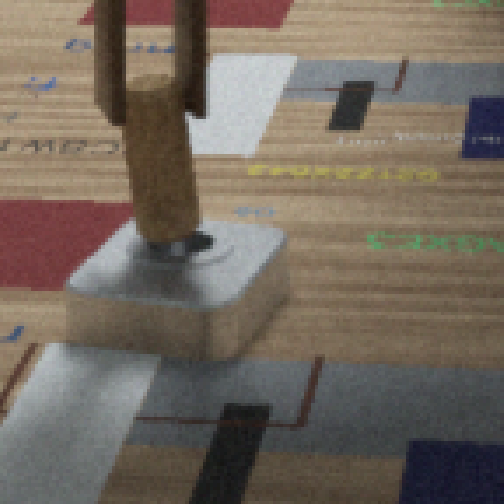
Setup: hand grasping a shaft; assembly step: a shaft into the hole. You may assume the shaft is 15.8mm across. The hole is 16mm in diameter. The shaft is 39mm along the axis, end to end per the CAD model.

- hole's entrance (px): (181, 242)
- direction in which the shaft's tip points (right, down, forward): [0.11, 0.95, 0.28]
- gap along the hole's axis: 1.8 mm
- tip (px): (170, 233)

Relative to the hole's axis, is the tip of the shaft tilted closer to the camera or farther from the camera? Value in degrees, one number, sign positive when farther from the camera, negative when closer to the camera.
+2

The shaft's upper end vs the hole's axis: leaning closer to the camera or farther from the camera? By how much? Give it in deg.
closer, 2°
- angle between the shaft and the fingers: 8°

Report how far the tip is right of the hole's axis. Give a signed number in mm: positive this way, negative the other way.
-2.6

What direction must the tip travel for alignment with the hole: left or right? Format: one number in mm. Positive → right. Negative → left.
+2.6
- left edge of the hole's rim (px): (148, 243)
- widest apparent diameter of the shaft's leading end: 49 px
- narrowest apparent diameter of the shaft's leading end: 20 px
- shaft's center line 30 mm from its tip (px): (153, 116)
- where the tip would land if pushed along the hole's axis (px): (170, 240)

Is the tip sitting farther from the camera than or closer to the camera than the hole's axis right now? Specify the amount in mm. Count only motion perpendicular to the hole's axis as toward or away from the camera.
farther, 1.7 mm
